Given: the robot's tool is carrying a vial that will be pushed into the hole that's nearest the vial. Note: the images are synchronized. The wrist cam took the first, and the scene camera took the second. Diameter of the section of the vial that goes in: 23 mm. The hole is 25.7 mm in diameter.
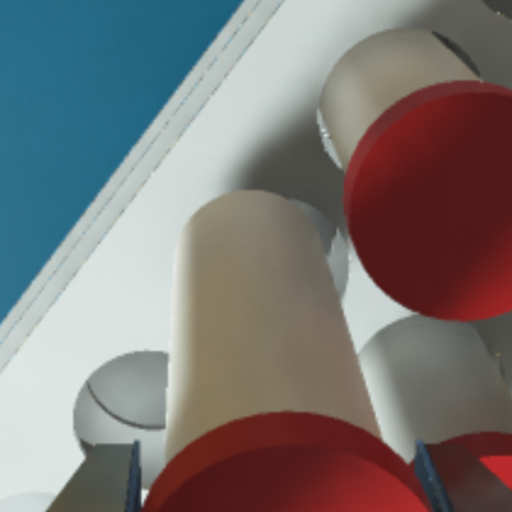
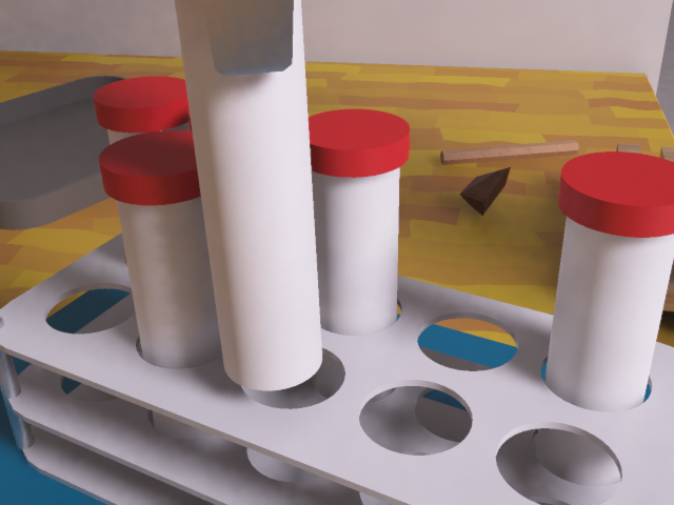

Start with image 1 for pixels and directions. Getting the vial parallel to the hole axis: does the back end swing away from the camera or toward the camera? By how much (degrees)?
away, 1°
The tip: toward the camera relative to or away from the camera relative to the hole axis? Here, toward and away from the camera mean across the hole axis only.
toward
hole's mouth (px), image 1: (270, 273)
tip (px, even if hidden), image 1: (248, 261)
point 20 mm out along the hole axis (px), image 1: (277, 319)
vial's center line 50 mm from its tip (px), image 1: (265, 389)
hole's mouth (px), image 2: (292, 374)
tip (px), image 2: (273, 362)
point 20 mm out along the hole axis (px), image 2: (288, 305)
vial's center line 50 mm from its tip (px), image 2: (254, 166)
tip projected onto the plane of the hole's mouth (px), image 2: (275, 385)
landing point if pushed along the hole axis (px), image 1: (247, 246)
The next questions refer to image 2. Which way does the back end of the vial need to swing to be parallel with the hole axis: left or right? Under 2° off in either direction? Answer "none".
none
